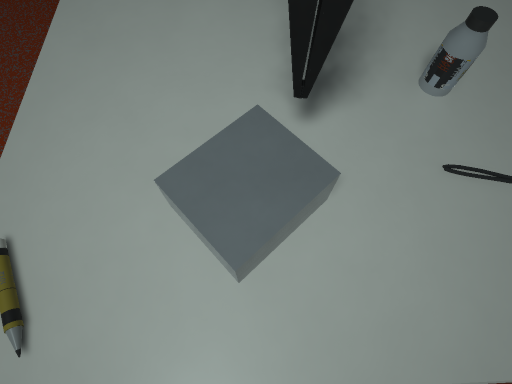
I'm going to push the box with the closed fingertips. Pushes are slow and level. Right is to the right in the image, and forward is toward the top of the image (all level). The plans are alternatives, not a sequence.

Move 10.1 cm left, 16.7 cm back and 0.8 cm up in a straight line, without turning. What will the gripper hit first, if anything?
Nothing

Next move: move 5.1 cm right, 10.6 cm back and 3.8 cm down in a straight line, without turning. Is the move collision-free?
No.

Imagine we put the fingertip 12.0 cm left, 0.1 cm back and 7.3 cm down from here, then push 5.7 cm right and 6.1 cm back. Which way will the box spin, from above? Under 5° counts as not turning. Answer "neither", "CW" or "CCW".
CW

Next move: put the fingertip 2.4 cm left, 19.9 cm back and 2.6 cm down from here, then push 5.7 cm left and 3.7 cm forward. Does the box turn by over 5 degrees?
Yes

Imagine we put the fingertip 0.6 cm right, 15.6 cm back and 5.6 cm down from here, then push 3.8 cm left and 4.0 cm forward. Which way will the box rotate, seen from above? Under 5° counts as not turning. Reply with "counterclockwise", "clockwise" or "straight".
straight

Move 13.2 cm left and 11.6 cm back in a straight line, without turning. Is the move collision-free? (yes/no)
yes

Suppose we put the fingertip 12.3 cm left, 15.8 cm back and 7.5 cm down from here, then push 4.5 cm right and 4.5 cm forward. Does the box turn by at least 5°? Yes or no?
No

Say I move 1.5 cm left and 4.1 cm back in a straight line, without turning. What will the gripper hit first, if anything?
Nothing

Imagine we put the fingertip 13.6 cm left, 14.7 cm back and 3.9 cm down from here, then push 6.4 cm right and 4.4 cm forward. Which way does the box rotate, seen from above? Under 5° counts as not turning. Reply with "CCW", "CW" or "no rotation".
no rotation
